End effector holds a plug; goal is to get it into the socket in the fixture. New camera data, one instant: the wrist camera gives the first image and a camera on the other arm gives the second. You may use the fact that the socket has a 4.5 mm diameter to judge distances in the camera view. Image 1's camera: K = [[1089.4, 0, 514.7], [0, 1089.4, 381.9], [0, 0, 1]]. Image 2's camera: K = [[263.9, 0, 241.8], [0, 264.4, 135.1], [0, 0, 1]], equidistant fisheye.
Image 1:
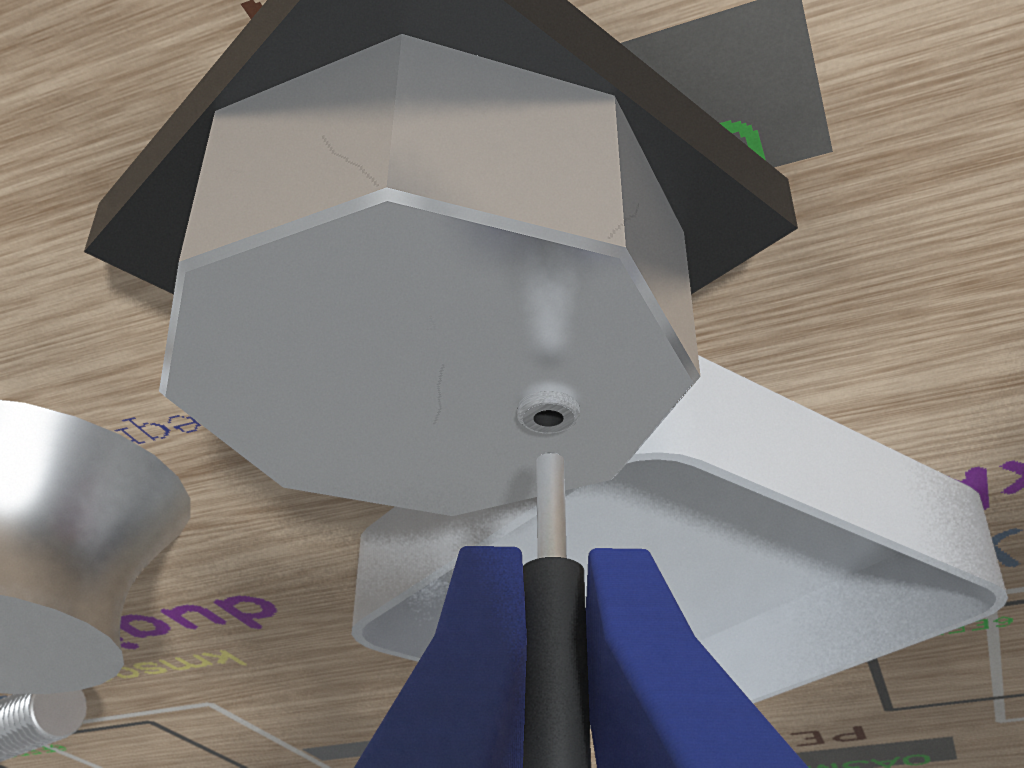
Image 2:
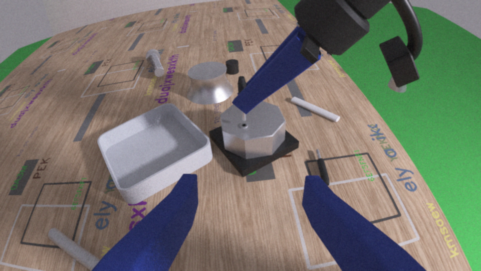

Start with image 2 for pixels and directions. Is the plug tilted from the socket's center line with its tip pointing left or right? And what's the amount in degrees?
0°

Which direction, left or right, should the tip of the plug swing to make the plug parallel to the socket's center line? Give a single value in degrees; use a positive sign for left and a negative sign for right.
0

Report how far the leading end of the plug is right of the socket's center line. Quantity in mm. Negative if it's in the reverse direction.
0.7

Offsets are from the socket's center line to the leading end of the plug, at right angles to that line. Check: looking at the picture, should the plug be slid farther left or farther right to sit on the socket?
Farther left
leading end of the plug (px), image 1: (550, 456)
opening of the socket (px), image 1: (548, 418)

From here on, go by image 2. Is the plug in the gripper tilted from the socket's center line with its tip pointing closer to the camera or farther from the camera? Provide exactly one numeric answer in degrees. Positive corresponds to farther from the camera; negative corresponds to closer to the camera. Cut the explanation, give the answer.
0

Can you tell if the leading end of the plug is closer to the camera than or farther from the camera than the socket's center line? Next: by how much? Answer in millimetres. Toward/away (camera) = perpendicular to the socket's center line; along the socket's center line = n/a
0.4 mm closer
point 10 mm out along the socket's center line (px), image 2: (243, 118)
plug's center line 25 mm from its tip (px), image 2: (243, 101)
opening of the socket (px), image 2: (243, 125)
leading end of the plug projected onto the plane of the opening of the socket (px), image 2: (244, 125)
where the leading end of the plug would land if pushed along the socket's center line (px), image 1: (549, 415)
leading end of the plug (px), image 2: (244, 120)
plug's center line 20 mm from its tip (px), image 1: (552, 584)

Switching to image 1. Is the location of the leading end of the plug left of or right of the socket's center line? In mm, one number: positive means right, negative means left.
0.2
